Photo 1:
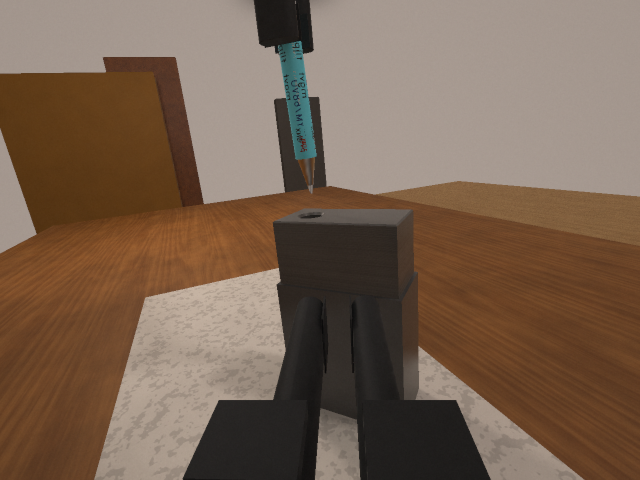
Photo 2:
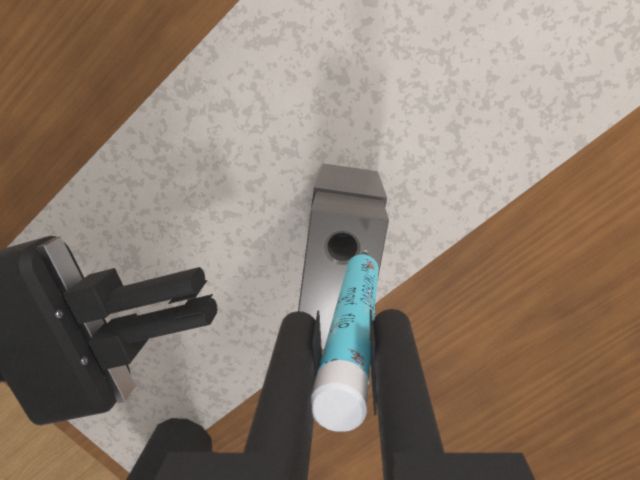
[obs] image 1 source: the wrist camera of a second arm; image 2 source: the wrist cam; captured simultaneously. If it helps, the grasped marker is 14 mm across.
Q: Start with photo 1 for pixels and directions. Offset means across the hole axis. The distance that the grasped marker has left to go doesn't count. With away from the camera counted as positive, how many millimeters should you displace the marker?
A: -12 mm
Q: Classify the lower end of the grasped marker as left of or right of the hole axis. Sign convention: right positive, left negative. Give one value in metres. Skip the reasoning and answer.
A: 0.002
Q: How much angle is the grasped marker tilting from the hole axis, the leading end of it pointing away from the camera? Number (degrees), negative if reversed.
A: 5
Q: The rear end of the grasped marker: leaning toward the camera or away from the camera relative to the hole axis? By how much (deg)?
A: toward, 5°
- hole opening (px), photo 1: (311,215)
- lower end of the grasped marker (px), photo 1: (311,193)
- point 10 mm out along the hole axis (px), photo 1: (309,200)
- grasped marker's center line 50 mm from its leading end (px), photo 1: (300,116)
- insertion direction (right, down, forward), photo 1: [0.09, 0.96, 0.28]
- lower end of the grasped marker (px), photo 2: (365,251)
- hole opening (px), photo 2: (342,248)
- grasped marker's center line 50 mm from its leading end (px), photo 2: (358,293)
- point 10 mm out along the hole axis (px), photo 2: (342,254)
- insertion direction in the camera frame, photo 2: [0.06, -0.30, 0.95]
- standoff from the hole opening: 0.013 m
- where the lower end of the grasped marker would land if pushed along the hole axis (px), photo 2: (364,243)
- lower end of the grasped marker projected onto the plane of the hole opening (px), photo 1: (313,211)
